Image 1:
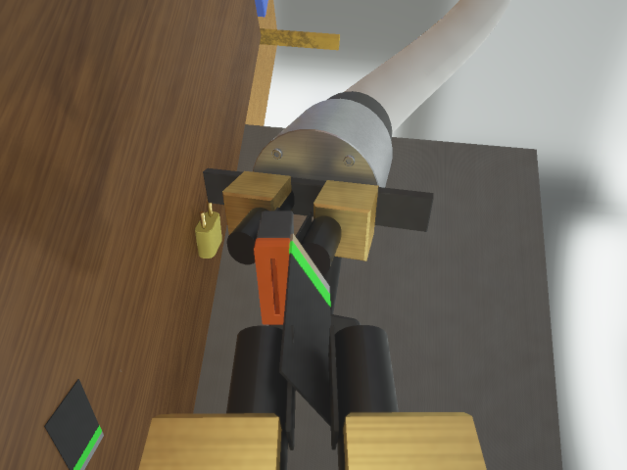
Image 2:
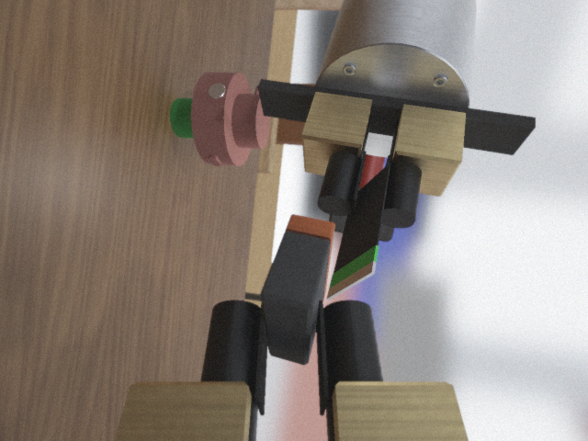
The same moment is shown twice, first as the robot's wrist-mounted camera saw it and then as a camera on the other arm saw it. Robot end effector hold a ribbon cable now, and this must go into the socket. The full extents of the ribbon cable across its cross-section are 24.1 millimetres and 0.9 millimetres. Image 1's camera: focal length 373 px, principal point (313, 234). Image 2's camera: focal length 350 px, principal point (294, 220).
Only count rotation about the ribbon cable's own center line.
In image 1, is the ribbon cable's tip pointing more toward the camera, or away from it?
Away
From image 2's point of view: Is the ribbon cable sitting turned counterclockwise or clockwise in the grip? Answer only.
Clockwise
